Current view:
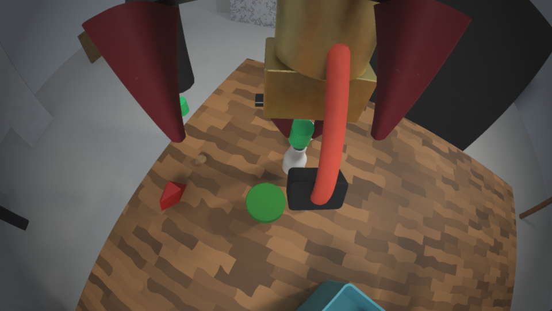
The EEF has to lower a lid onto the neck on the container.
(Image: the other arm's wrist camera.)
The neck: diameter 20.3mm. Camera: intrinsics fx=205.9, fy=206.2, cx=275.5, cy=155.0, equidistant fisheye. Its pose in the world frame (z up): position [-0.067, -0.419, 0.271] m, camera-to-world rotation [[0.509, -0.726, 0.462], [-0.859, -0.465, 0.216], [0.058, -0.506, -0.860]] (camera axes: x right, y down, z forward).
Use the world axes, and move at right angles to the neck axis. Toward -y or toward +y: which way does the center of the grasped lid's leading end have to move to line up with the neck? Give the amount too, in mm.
1.8 mm -y
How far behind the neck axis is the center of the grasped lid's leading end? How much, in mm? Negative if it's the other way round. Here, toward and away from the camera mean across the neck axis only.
0.2
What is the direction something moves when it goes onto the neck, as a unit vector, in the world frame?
[0.00, 0.00, -1.00]
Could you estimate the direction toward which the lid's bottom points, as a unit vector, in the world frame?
[0.02, 0.03, -1.00]
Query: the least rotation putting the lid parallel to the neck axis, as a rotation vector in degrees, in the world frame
[-2, 1, 0]
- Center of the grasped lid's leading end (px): [299, 139]
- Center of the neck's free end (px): [299, 145]
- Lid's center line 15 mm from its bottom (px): [301, 132]
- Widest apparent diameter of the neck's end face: 15 px
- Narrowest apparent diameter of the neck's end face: 13 px
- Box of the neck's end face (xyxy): [291, 138, 306, 151]
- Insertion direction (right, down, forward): [-0.06, 0.51, 0.86]
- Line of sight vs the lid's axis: 34.6 deg
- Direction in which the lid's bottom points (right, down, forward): [-0.07, 0.48, 0.88]
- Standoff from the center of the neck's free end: 11.5 mm
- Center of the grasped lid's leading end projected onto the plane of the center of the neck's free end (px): [297, 144]
